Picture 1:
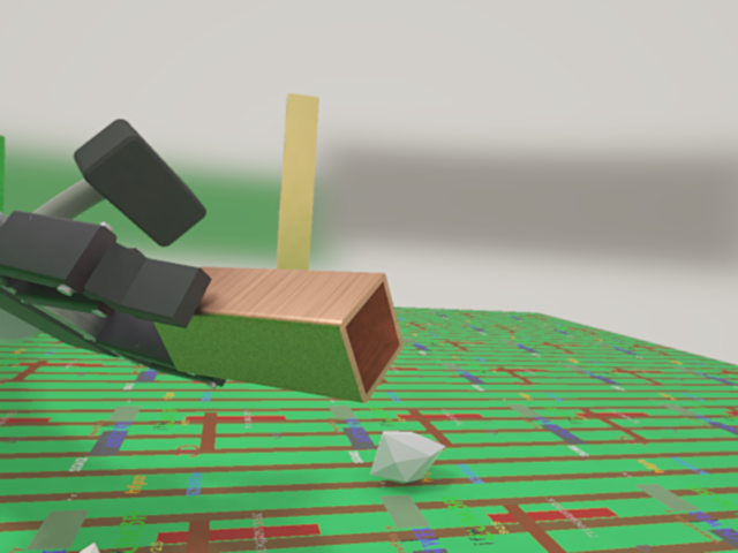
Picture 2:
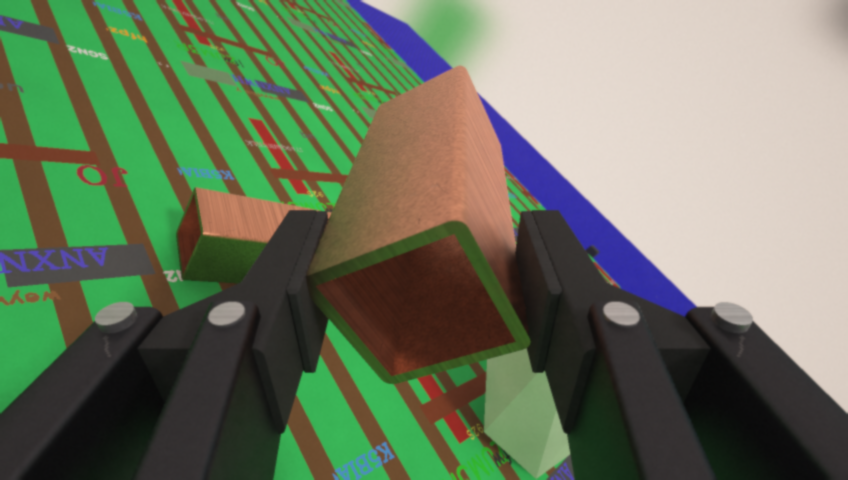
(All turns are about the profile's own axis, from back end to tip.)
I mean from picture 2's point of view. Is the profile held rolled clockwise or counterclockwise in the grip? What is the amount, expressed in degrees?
Counterclockwise, 27.5°

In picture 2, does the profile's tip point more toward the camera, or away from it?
Away

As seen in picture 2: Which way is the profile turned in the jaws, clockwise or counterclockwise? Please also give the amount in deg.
Counterclockwise, 27.5°

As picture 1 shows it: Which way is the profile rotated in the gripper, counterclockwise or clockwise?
Clockwise

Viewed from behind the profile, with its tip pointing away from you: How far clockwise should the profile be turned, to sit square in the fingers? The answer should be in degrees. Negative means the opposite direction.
27.5
